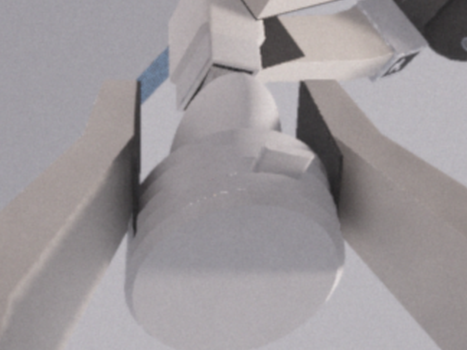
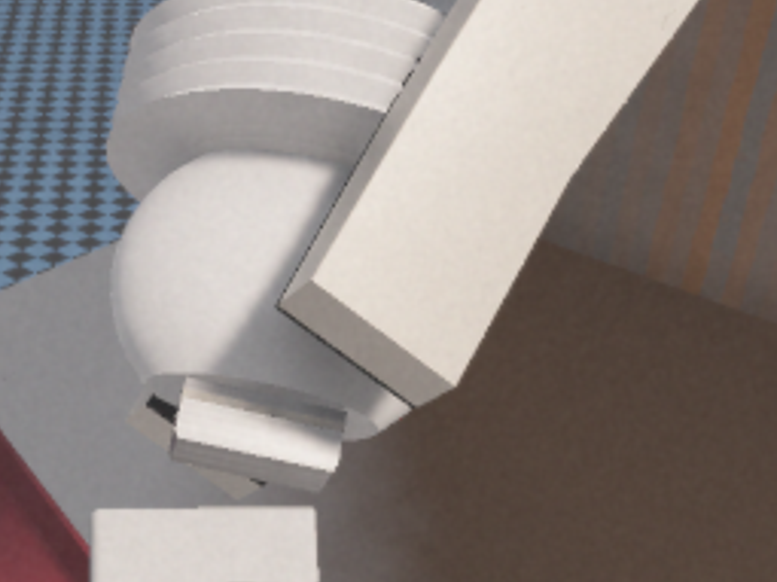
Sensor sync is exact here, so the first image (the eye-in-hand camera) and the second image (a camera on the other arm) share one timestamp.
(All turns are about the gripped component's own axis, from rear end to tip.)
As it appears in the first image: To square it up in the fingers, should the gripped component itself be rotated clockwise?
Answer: no
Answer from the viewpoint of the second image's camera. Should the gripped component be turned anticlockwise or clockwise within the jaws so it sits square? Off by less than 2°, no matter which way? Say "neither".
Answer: clockwise
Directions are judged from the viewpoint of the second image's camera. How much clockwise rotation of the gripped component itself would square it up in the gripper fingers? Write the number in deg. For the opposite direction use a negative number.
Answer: +17
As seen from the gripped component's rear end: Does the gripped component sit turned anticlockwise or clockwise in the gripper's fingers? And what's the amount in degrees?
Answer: clockwise, 17°
